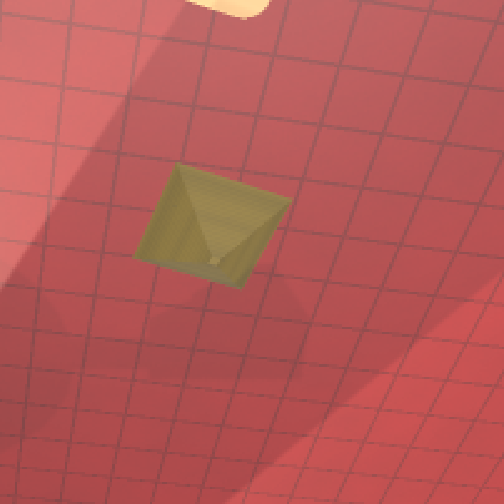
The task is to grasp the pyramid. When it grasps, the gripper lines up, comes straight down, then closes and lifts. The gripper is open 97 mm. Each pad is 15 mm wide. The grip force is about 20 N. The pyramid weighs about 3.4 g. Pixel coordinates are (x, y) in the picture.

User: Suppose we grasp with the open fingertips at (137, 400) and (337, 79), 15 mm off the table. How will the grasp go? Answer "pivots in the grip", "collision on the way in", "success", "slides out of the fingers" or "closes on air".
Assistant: closes on air
